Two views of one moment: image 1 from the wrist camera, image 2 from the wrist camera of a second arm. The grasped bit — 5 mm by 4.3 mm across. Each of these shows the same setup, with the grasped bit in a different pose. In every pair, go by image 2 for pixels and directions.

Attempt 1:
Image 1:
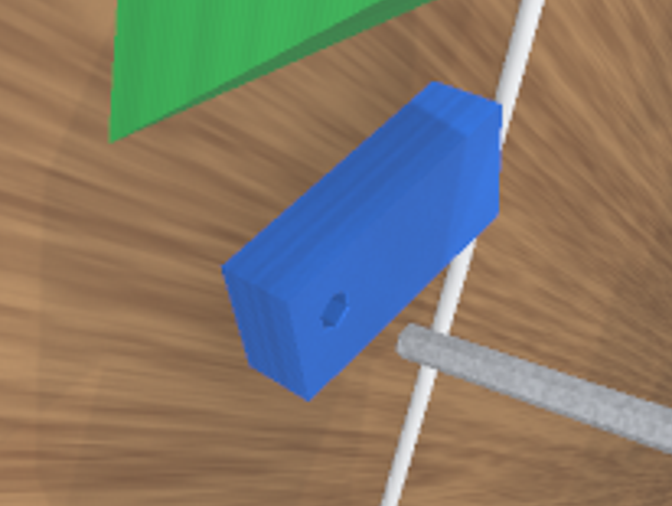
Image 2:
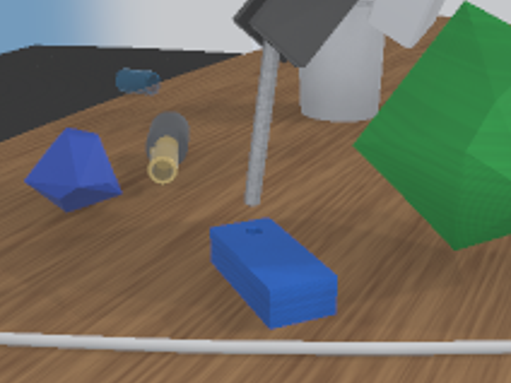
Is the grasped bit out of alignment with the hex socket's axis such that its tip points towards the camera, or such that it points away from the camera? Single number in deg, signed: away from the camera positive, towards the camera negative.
2
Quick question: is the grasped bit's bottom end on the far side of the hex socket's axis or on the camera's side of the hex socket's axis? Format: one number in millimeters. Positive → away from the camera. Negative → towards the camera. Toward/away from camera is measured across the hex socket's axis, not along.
-3
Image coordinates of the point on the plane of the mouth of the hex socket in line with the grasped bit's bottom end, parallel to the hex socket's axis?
[252, 233]
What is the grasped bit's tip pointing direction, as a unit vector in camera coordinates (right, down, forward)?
[-0.12, 0.86, 0.49]
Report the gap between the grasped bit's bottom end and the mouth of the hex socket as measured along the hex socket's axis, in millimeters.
10 mm

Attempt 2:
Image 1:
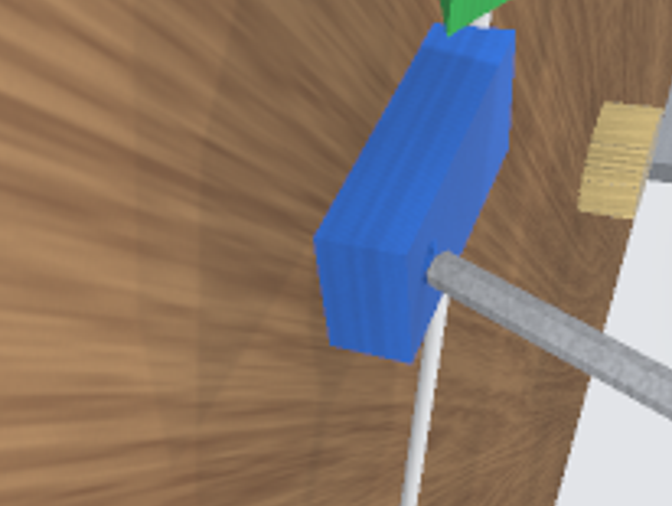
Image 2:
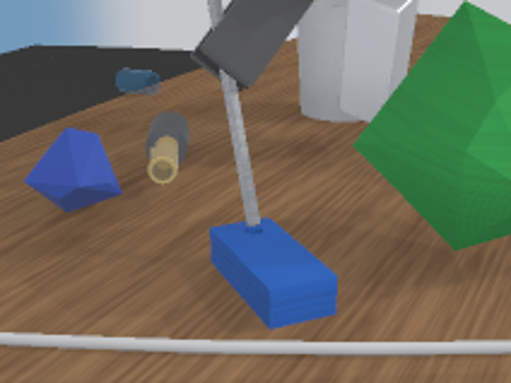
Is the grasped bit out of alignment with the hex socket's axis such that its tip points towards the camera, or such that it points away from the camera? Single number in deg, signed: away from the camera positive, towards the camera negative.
-19
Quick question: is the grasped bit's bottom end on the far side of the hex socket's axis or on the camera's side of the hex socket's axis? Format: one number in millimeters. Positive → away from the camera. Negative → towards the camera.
1
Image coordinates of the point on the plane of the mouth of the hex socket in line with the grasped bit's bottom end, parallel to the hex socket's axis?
[254, 229]
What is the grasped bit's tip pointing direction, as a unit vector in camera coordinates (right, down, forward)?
[0.17, 0.97, 0.16]
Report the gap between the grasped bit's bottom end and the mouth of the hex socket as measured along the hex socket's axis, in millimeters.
1 mm

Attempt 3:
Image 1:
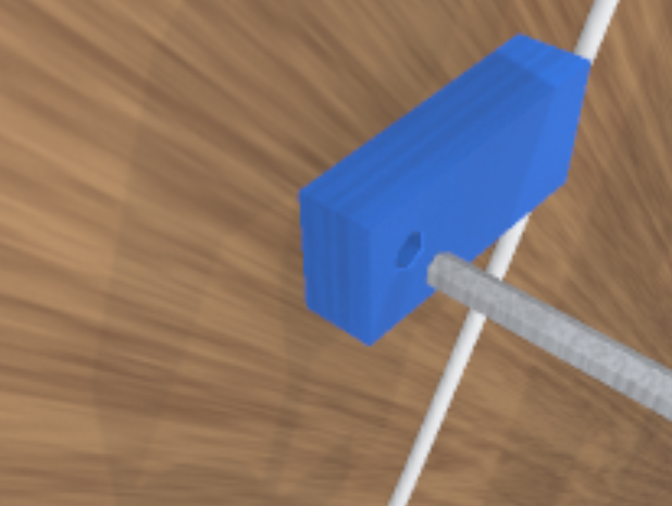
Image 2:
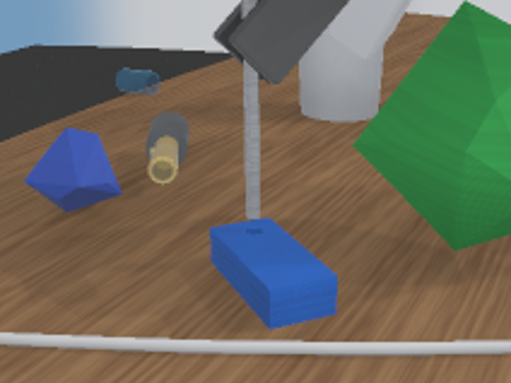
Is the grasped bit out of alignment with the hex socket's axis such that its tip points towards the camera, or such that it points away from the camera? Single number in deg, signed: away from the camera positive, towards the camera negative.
0
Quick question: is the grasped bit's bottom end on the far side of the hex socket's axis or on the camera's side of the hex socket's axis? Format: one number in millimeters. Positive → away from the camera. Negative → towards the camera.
0
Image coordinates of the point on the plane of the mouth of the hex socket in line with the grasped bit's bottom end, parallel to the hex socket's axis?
[253, 230]
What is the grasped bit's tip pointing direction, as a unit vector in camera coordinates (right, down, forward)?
[0.01, 0.88, 0.47]
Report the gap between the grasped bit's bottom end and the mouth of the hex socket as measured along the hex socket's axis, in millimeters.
4 mm

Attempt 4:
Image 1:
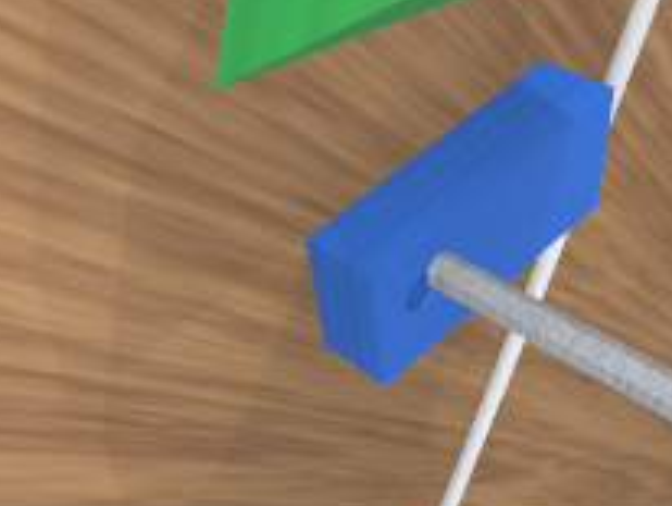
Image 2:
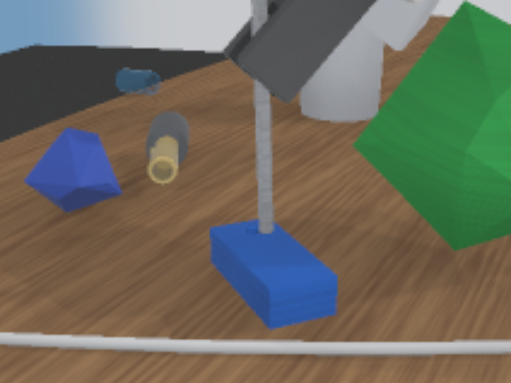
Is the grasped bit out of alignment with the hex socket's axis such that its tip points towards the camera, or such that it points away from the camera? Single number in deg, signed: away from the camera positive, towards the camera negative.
4
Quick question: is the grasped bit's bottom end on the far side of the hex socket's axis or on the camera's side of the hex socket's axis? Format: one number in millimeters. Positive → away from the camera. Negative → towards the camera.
-1
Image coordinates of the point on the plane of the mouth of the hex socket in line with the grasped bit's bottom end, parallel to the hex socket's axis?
[266, 232]
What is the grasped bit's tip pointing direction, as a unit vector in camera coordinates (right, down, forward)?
[0.03, 0.85, 0.53]
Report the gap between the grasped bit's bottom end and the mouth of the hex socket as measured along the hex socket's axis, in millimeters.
0 mm
